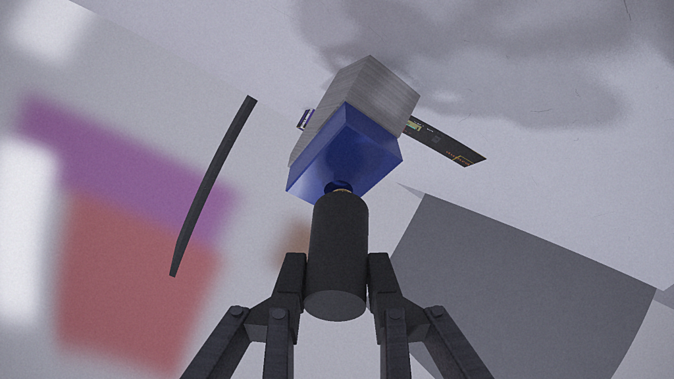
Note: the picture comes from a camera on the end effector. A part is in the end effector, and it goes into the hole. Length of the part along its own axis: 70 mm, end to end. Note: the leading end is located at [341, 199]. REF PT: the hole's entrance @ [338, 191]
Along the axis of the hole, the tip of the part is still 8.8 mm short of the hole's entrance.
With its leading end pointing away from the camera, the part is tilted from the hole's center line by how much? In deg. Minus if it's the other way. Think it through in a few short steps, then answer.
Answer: If it were straight, the part would be seen about 47° from end-on
It's seen about 37° from end-on
Its back end leans 47 - 37 = 10° closer to the camera, so its leading end points farther from the camera
So: 10
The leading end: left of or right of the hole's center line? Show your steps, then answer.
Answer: Leading end at [341, 199], hole at [338, 191]
Gap along the axis ≈ 8.8 mm
Pushed straight in, it lands at [341, 188]
Its miss has a component of 3.2 px right
Scale that way ≈ 1.67 px/mm
Offset = 3.2 / 1.67 = 1.9 mm
So: right
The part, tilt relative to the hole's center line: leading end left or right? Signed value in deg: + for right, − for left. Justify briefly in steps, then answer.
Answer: Leading end at [341, 199]
50 mm back along its center line: [337, 267]
If it were straight, that would be at [341, 277]
The difference has a component of 4.8 px left
At about 2.23 px/mm, that's 4.8 / 2.23 = 2.2 mm
Its back end leans asin(2.2 / 50) = 3° that way, so its leading end points right
So: 3
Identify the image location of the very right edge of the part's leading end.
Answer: [354, 199]
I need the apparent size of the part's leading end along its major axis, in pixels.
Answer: 25 px
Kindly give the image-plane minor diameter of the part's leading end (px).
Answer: 20 px
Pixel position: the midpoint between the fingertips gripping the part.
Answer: [336, 264]
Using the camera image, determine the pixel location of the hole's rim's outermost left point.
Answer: [323, 191]
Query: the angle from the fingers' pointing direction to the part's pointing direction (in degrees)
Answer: 10°
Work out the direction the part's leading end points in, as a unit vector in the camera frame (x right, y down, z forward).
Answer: [0.05, -0.58, 0.82]
